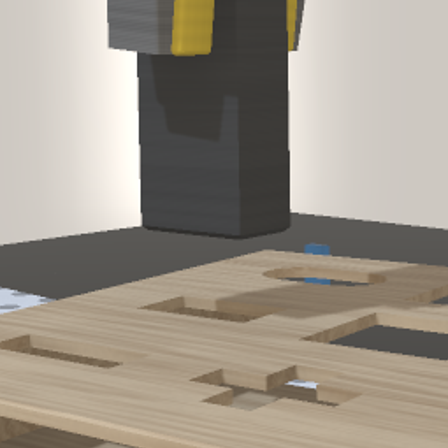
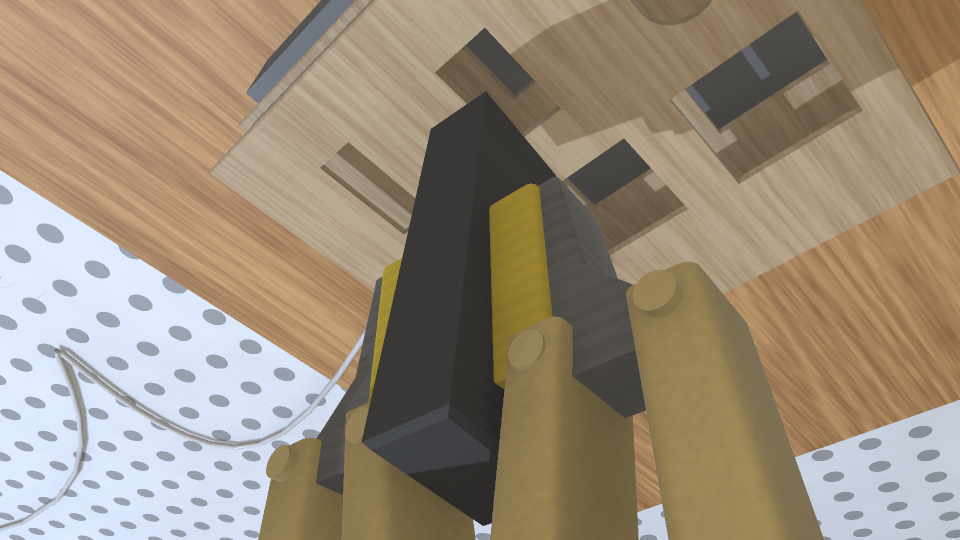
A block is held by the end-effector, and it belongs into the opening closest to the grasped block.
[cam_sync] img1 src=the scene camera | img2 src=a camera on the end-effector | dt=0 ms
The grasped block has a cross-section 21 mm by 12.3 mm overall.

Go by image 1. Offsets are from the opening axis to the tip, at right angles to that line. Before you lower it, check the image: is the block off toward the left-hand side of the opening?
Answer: No

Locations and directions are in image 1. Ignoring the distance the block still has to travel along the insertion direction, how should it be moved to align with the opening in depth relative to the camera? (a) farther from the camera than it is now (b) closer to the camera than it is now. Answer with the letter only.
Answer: a
